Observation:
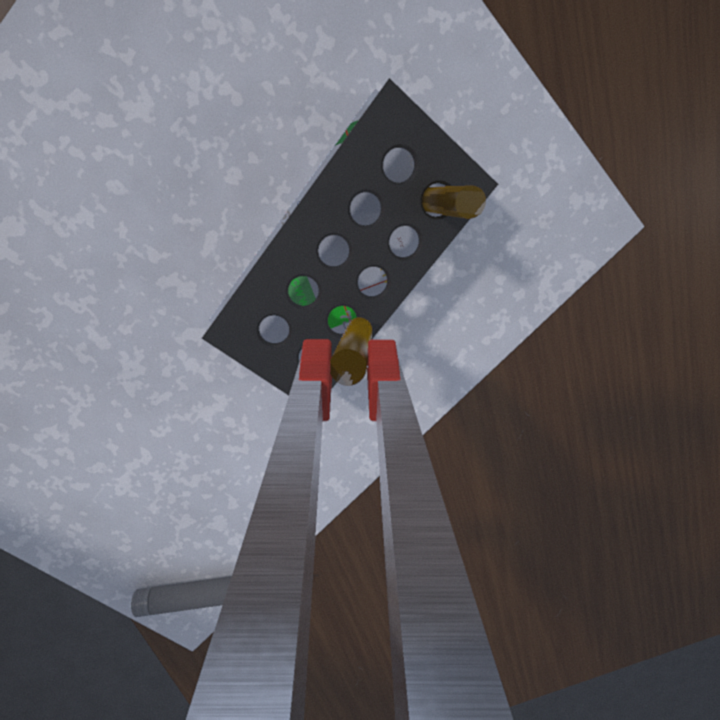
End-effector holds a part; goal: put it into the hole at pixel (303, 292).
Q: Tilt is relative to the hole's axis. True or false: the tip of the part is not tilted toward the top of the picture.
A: True

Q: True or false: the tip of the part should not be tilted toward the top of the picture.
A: False

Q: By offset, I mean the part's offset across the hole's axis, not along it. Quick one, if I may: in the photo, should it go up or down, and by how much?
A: Up, 14.7 mm

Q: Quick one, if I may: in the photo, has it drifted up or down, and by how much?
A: Down, 14.7 mm

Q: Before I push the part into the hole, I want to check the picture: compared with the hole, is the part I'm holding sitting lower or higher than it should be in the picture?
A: lower

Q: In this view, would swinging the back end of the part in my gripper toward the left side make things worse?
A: Yes

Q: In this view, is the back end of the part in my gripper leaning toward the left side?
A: Yes

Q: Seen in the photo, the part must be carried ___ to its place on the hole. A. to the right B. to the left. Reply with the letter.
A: B

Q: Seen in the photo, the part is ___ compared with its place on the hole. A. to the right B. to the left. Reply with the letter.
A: A

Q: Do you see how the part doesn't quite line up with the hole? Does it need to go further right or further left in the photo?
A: It needs to go further left.
